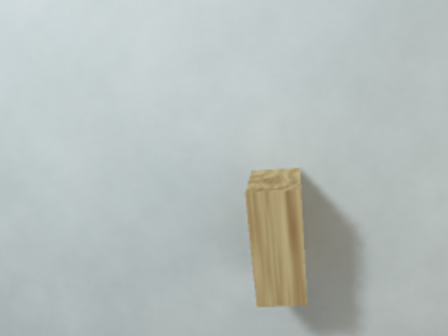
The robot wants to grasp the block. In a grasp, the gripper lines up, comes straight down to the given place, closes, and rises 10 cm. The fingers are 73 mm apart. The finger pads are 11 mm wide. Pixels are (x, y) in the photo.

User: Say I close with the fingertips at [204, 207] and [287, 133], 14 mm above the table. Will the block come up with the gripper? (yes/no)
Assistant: no
